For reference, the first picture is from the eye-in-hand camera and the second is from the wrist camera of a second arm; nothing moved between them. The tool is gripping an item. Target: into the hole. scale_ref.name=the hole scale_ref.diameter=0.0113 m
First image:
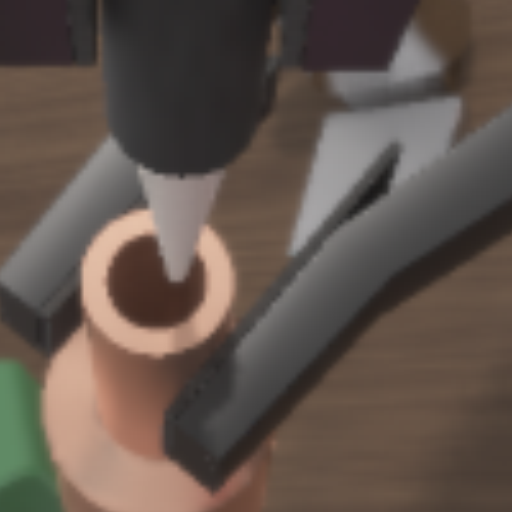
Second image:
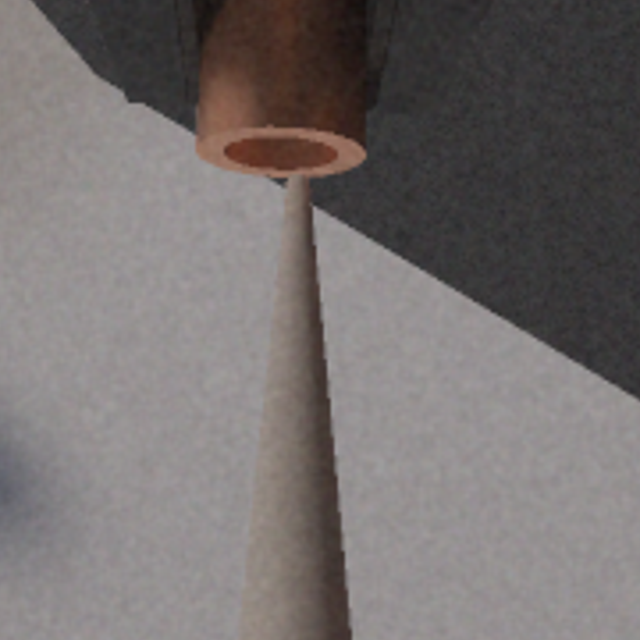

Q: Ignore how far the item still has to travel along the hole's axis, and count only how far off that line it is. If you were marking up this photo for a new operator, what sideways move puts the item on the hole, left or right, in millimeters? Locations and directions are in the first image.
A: Left, 2.3 mm
